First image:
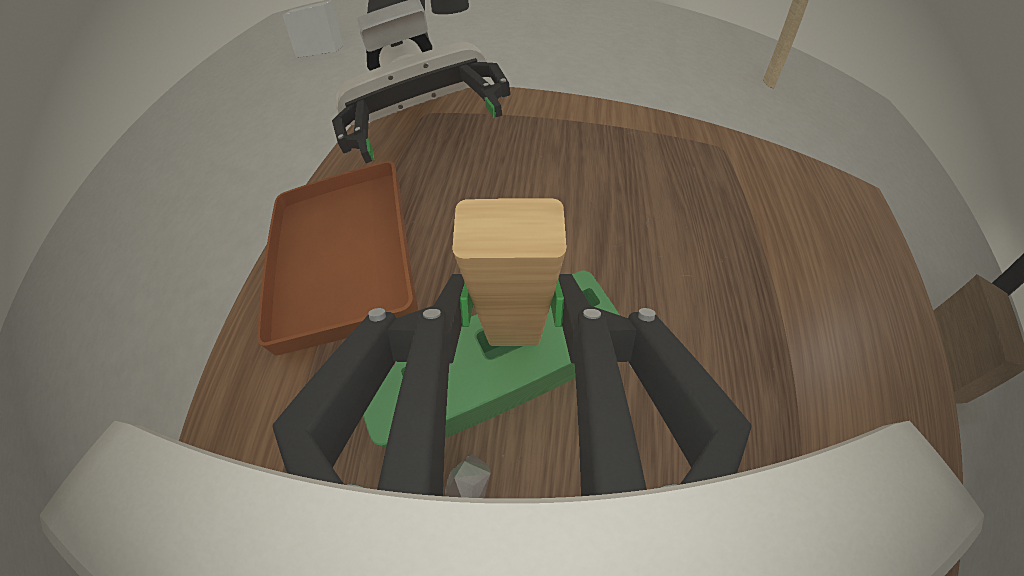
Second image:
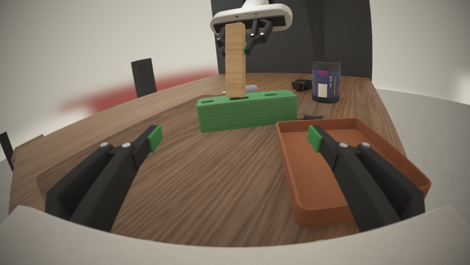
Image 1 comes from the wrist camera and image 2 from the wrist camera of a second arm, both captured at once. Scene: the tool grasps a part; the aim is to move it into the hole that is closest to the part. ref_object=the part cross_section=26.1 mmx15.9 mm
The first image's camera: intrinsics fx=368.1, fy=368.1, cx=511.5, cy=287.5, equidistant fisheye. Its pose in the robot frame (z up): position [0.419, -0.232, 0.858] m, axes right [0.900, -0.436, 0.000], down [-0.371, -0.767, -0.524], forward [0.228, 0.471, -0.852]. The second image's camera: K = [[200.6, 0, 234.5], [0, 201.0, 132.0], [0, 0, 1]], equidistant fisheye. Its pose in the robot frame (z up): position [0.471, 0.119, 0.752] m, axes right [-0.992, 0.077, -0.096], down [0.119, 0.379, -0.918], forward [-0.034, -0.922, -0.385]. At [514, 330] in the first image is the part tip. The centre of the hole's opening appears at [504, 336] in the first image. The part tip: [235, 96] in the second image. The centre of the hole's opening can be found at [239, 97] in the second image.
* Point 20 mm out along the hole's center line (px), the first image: [503, 318]
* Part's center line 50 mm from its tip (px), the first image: [512, 300]
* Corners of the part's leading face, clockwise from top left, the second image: [225, 97], [229, 96], [246, 96], [242, 97]
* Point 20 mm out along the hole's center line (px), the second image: [238, 84]
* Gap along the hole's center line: 2.0 mm
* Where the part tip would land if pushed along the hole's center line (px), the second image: [235, 98]
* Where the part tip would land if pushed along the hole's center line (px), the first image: [514, 332]
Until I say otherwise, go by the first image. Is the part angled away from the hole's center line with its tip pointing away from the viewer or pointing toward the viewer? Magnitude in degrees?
Away, 12°
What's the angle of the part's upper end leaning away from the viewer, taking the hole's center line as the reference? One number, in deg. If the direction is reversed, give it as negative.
-12
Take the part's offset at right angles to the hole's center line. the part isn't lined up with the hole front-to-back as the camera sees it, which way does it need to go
forward, toward the camera
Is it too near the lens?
No
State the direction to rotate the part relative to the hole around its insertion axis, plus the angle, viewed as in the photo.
counterclockwise, 26°
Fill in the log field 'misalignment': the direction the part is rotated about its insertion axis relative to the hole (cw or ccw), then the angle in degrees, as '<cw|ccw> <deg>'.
cw 26
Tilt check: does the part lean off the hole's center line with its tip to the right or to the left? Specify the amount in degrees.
Right, 1°
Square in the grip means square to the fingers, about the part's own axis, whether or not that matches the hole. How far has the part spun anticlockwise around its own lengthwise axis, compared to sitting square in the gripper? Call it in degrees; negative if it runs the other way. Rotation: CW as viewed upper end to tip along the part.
0
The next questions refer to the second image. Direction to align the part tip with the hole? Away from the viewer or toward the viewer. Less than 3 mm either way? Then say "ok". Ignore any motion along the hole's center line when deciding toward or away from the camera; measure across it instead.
ok
